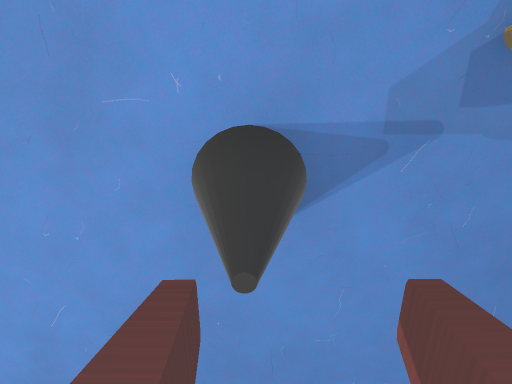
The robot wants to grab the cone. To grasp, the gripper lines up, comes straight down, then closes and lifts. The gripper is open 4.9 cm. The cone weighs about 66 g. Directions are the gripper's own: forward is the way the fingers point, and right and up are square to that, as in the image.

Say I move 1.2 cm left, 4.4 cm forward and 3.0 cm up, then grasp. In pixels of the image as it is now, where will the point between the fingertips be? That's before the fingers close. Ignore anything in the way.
(252, 135)

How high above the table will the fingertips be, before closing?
5.7 cm

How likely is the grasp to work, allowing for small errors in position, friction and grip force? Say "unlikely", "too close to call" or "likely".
unlikely
